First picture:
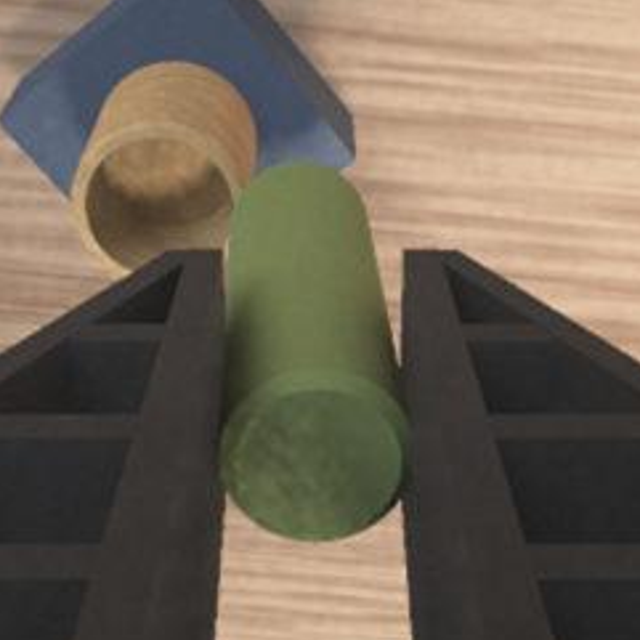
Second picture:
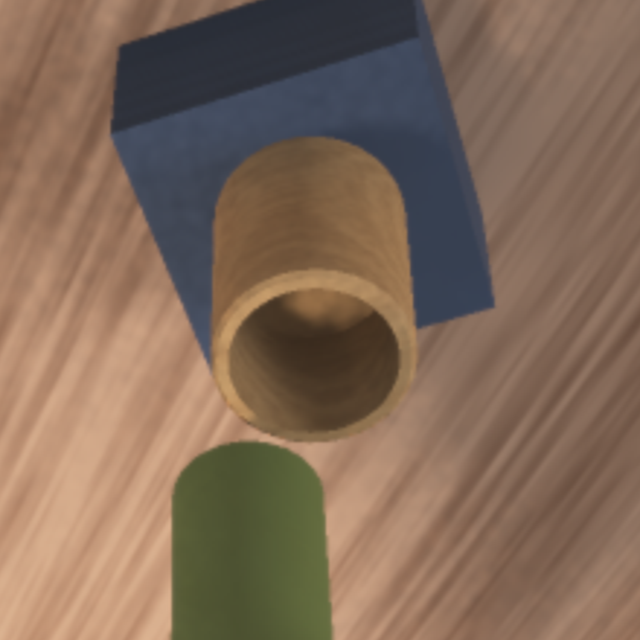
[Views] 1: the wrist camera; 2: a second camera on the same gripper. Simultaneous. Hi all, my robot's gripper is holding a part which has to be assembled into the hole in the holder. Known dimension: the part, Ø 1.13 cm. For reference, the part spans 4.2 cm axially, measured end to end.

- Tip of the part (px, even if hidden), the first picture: [299, 225]
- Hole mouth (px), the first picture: [159, 209]
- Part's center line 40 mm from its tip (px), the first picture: [316, 452]
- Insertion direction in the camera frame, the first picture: [0.00, -0.48, 0.88]
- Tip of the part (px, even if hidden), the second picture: [247, 492]
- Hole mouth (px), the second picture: [313, 362]
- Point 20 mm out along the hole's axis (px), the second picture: [319, 547]
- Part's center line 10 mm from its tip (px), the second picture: [250, 586]
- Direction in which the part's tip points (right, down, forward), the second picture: [-0.02, -0.78, 0.63]
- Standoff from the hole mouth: 1.4 mm
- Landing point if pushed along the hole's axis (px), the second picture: [247, 479]
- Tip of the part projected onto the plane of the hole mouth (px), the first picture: [299, 219]
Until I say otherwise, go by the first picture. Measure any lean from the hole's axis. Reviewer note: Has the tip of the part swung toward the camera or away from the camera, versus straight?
The tip has swung 3° away from the camera.
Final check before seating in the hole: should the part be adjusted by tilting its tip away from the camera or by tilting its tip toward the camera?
It should be adjusted by tilting its tip 3° toward the camera.
